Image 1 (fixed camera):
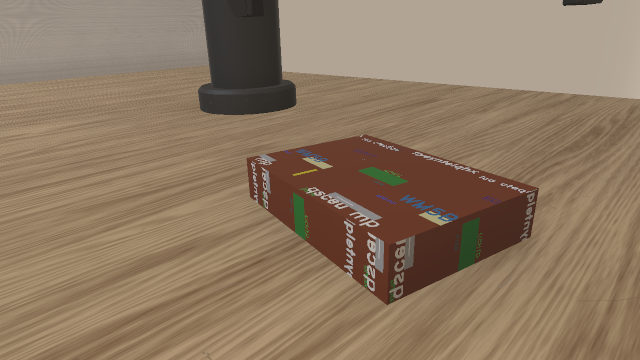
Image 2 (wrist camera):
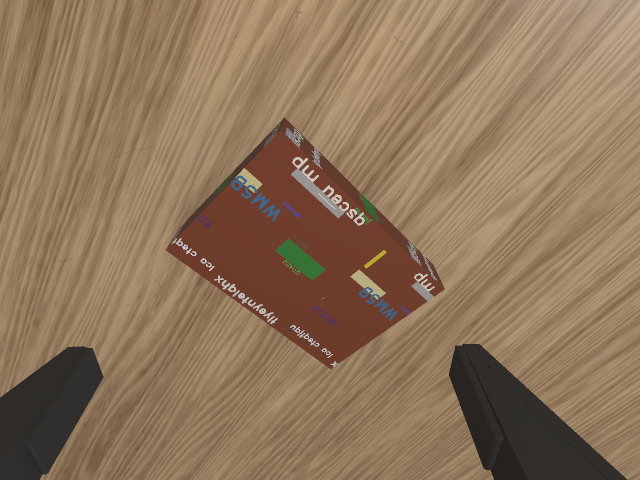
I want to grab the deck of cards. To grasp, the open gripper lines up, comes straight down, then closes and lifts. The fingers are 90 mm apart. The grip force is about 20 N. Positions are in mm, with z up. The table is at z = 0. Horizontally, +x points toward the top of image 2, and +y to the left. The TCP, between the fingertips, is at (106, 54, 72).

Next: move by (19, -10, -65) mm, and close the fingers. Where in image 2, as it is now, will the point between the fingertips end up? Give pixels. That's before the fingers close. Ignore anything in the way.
(315, 191)

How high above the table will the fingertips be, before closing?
6 mm

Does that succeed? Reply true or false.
false

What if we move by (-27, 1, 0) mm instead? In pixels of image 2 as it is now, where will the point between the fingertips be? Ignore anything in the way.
(276, 428)

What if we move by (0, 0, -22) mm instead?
(282, 305)

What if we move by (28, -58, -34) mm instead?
(477, 203)

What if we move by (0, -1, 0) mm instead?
(281, 360)

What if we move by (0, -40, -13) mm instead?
(421, 324)

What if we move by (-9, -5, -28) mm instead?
(298, 316)
